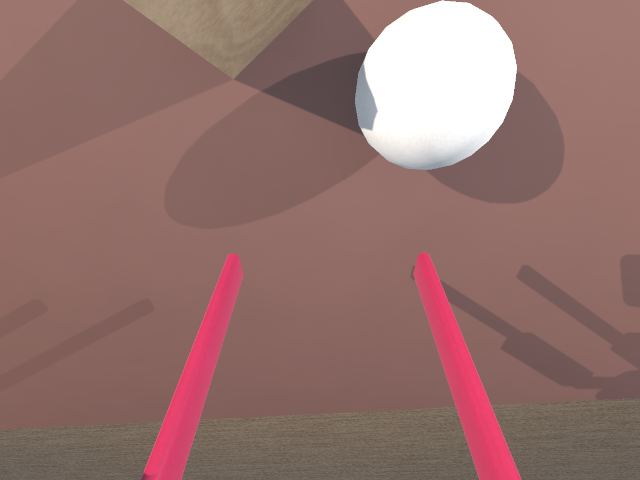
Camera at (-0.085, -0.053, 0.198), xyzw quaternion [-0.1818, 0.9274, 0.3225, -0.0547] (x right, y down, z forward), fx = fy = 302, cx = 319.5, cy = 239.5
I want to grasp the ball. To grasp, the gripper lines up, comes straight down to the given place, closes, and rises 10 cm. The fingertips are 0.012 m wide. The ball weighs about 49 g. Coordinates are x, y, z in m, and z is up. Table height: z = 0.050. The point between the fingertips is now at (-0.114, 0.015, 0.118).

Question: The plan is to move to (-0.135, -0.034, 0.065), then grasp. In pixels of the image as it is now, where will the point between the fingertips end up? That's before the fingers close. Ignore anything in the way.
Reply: (418, 113)

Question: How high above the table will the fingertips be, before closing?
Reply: 0.015 m

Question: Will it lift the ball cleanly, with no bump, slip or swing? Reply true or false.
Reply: true
